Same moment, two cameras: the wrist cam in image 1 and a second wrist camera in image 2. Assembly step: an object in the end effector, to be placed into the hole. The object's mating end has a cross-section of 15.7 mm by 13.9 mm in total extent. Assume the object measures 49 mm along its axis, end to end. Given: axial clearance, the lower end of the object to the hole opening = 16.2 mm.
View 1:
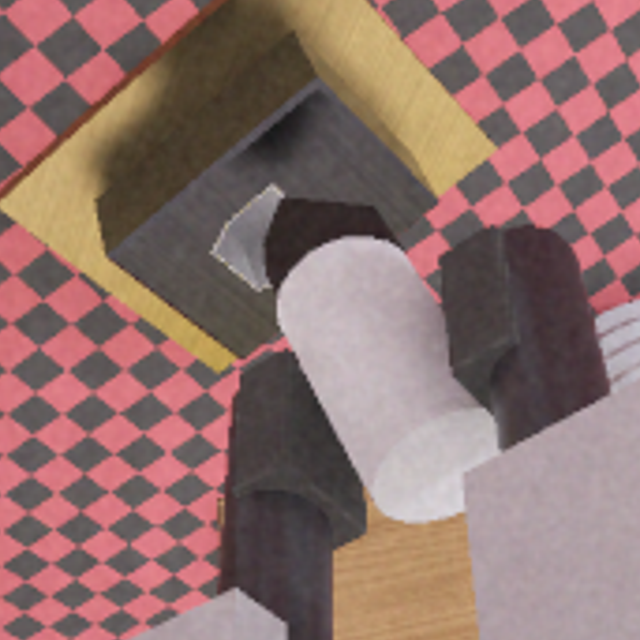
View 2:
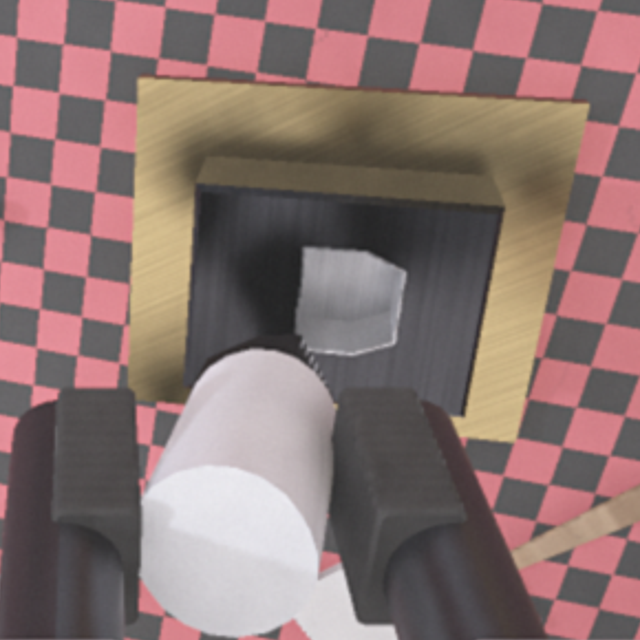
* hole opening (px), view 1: (269, 243)
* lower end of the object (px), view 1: (312, 239)
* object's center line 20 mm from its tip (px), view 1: (362, 322)
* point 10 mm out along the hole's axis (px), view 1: (283, 279)
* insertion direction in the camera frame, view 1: [-0.32, -0.56, 0.77]
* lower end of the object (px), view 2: (274, 385)
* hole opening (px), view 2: (348, 303)
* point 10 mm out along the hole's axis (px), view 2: (349, 329)
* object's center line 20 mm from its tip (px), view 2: (256, 441)
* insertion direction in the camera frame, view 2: [0.21, -0.43, 0.88]
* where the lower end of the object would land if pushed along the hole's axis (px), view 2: (280, 340)
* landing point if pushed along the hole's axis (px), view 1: (287, 180)
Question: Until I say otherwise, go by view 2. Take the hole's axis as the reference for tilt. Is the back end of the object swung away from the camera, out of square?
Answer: No
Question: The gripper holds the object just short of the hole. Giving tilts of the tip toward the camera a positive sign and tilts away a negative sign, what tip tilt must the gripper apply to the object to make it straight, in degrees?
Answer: +5°
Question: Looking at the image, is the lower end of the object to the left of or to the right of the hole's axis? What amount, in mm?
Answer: 10.1 mm left
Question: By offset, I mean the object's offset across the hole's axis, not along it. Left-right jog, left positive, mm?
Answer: -10.1 mm
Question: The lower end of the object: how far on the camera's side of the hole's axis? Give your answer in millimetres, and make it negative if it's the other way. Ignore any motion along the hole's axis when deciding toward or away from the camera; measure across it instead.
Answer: -6.8
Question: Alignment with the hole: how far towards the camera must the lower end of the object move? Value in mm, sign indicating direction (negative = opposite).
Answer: 6.8
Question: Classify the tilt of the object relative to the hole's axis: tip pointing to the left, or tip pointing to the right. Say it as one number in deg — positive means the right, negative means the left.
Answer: 3
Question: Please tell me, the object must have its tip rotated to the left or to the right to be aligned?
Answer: To the left.
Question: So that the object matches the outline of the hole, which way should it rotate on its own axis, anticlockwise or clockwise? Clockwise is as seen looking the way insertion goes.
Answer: clockwise
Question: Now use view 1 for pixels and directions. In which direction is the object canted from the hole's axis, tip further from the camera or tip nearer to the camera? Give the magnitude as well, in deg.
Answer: 3° nearer
